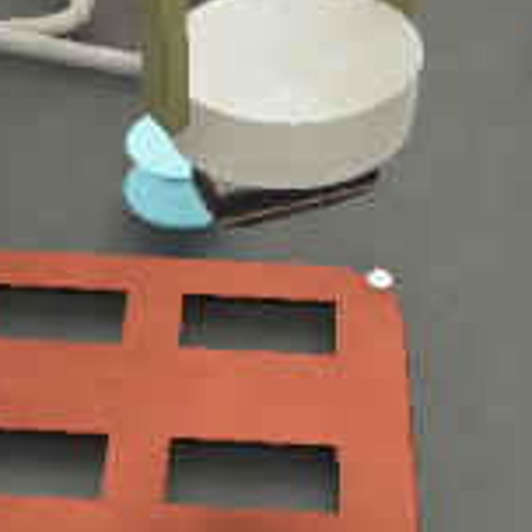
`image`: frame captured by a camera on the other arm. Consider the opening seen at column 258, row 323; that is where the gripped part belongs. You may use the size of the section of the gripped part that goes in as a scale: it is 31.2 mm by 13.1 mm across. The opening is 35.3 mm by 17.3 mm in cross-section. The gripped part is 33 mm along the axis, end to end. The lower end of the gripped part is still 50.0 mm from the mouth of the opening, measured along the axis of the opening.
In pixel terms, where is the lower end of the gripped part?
(281, 203)
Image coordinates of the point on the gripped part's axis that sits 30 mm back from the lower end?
(292, 64)
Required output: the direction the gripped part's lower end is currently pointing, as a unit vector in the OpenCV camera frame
[-0.01, 0.62, 0.79]
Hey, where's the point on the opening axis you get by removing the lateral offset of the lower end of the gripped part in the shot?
(271, 143)
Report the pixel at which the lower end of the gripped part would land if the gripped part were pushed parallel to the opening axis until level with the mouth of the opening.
(266, 382)
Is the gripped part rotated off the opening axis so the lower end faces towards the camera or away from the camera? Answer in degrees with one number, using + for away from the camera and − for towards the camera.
+1
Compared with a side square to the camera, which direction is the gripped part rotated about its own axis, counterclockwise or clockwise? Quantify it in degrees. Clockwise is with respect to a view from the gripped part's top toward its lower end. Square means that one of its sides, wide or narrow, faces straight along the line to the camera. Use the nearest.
Counterclockwise, 26°
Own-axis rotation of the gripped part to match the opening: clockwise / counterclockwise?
Clockwise
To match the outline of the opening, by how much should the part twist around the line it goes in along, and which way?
Clockwise, 24°.
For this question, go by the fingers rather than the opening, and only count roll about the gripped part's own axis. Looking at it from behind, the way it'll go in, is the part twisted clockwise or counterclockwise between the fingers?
clockwise
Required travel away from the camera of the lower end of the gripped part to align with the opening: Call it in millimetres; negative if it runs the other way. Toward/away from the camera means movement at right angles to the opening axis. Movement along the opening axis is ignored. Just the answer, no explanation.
+17.6
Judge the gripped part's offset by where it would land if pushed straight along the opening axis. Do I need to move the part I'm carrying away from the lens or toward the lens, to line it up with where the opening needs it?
I need to move it away from the lens.
